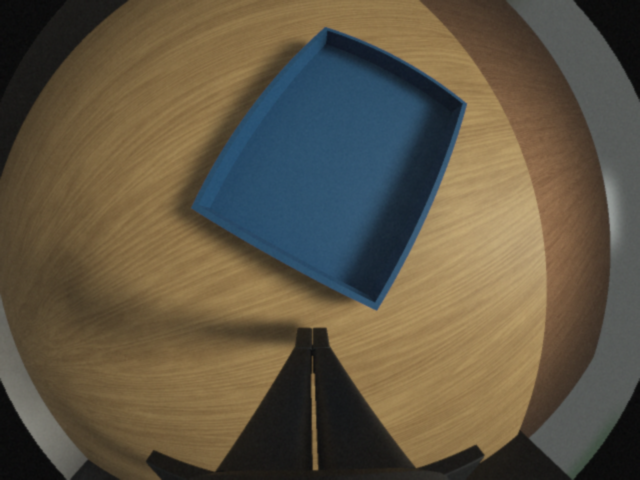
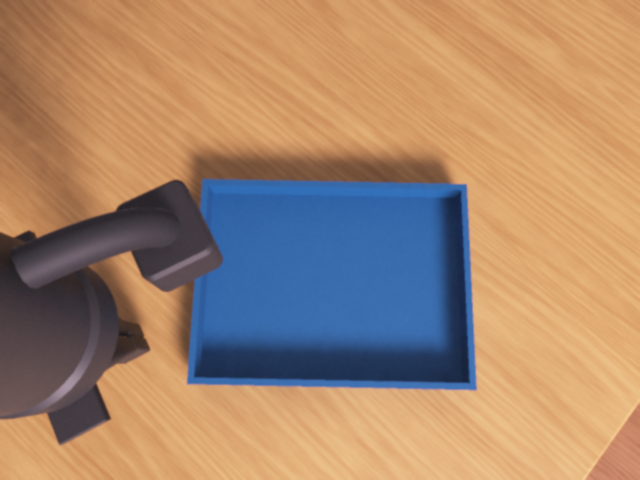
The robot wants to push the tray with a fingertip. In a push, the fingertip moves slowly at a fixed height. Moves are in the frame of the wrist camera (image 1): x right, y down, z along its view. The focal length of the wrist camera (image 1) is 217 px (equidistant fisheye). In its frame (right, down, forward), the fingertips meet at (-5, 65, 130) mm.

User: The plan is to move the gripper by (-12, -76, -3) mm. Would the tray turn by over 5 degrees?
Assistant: Yes

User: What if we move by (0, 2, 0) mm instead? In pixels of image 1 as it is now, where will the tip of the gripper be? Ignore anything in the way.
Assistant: (312, 342)

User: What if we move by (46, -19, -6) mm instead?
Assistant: (385, 313)

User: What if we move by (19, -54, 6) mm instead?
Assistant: (342, 257)

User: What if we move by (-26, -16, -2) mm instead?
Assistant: (270, 317)

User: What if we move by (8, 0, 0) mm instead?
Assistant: (324, 339)
